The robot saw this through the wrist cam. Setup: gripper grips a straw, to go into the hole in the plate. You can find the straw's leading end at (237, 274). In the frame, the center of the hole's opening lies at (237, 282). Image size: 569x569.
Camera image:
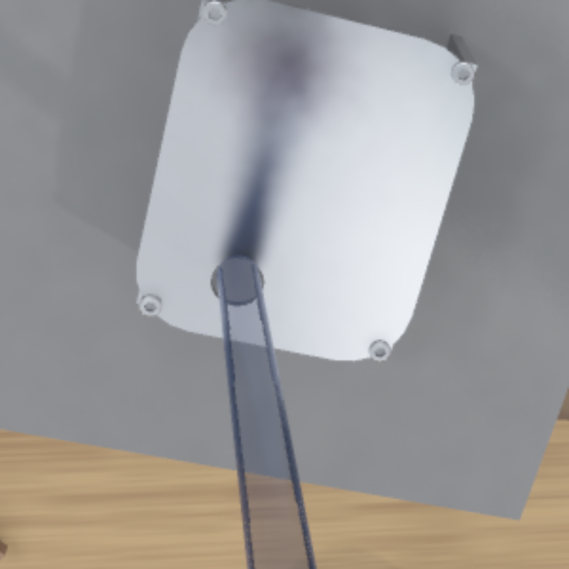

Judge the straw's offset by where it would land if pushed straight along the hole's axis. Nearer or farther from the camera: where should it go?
farther
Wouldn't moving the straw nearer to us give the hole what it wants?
No
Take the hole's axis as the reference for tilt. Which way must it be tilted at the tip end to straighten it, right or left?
right
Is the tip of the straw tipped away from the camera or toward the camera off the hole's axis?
Away
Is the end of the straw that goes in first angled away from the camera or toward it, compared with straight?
away
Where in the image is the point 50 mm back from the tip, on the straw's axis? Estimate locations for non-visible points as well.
(251, 365)
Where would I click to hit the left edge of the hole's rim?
(210, 280)
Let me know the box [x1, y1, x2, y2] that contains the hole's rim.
[210, 258, 264, 306]
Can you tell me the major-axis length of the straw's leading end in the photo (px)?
43 px
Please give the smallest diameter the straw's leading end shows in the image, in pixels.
39 px
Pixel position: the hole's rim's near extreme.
(239, 258)
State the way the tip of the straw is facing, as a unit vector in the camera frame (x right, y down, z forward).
[-0.18, -0.32, 0.93]
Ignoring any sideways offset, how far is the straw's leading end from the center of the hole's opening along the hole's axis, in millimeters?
1.4 mm
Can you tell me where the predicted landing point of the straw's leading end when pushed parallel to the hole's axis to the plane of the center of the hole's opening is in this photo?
(238, 272)
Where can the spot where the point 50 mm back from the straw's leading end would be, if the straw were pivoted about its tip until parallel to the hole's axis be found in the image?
(229, 379)
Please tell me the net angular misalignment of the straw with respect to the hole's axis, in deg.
6.3 degrees
